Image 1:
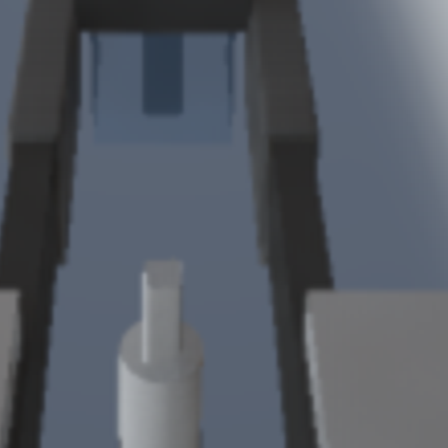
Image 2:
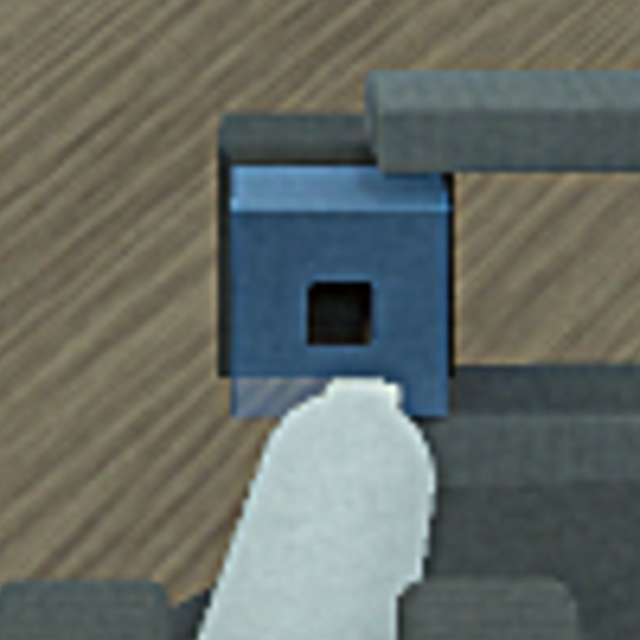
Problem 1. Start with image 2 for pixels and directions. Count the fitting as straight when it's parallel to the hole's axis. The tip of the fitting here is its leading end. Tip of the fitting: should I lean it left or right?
Left.

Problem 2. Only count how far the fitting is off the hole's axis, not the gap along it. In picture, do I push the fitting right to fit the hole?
No

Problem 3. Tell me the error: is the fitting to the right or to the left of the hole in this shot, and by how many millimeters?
To the right, 1 millimeter

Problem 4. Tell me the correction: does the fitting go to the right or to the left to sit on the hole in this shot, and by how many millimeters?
To the left, 1 millimeter
